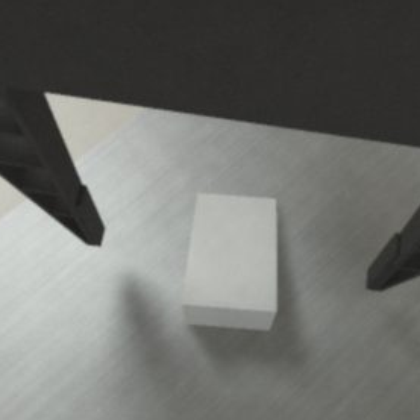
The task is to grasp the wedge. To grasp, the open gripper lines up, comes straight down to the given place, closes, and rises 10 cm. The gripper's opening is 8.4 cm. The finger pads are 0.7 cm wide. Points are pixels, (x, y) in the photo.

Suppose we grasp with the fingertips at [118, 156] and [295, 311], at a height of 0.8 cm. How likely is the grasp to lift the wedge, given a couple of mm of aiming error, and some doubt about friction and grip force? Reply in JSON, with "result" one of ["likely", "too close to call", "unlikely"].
{"result": "too close to call"}
